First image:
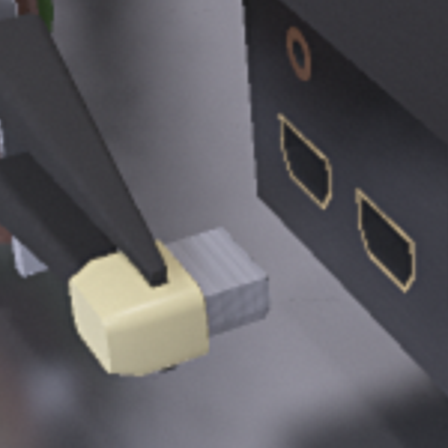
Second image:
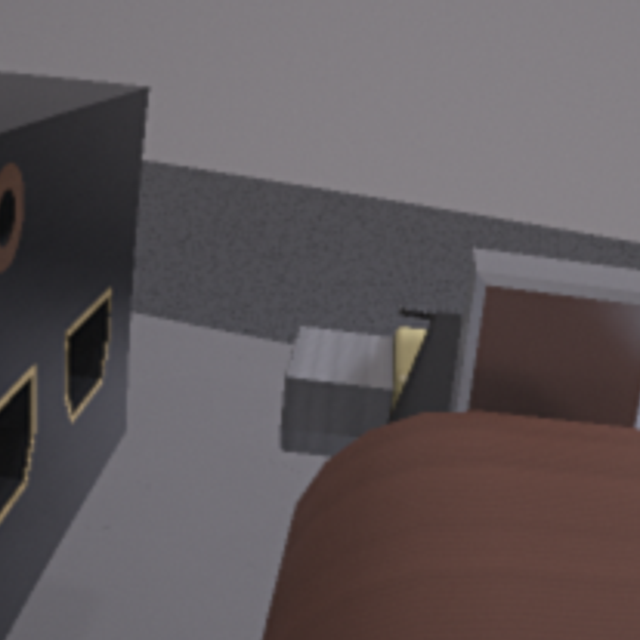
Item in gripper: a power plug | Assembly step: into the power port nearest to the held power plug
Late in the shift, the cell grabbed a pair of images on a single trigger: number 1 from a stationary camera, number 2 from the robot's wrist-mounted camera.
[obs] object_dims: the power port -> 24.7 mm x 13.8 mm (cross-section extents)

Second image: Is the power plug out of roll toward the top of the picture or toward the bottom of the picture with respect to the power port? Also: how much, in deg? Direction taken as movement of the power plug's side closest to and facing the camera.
1 degree down

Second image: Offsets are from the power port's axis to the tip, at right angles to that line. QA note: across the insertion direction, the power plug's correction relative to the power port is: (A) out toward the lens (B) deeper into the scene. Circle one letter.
B

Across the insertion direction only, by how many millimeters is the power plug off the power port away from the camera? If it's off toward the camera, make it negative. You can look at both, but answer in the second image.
-3.9 mm

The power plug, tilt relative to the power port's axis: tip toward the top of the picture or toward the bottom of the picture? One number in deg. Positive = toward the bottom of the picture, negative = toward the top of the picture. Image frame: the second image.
0
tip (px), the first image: (247, 275)
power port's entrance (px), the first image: (385, 244)
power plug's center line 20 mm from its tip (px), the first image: (164, 302)
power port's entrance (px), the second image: (88, 355)
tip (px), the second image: (288, 389)
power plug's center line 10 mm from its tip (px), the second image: (354, 397)
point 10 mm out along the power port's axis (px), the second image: (149, 364)
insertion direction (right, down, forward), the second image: [-0.98, -0.12, -0.17]
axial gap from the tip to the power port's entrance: 32.5 mm
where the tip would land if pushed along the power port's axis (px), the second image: (81, 363)
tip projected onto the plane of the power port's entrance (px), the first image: (377, 235)
